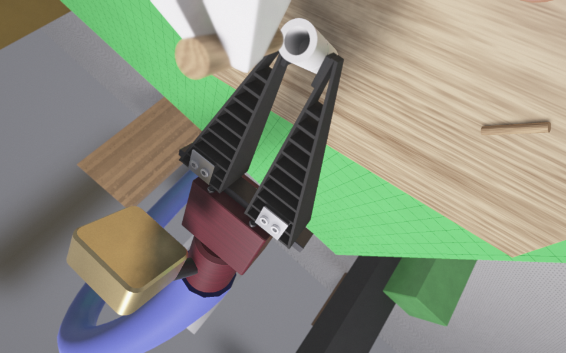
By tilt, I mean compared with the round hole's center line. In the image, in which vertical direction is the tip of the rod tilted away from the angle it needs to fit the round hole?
Up
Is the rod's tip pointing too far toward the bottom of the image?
No
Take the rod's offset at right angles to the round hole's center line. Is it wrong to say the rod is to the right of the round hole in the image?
Yes
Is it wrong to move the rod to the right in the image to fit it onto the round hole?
No
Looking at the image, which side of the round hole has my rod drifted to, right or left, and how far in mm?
Left, 2 mm
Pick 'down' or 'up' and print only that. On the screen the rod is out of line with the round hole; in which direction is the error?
down
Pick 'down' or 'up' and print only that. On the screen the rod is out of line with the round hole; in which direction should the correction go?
up
